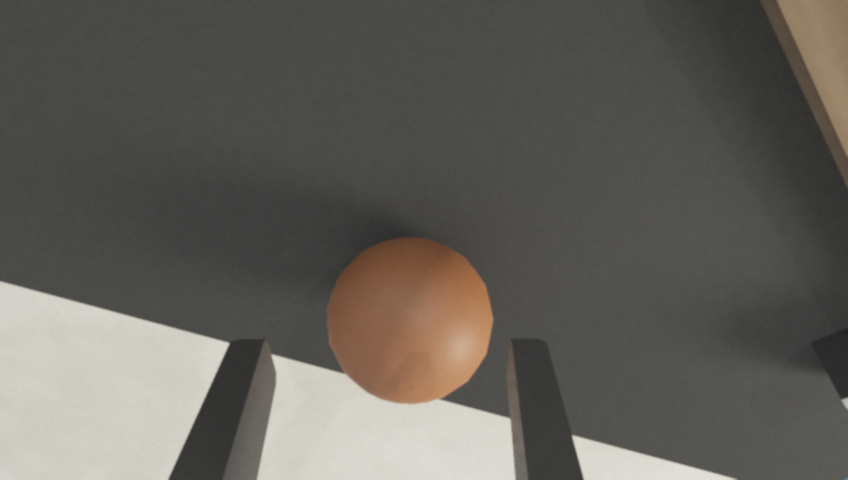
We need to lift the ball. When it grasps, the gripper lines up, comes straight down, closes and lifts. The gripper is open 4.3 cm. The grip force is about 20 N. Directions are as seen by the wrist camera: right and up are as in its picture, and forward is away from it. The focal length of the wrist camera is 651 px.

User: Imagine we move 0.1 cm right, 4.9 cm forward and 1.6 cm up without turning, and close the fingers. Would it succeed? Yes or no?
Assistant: No

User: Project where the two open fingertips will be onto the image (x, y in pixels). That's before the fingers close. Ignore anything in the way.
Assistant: (319, 261) and (486, 260)

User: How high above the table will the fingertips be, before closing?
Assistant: 2.3 cm
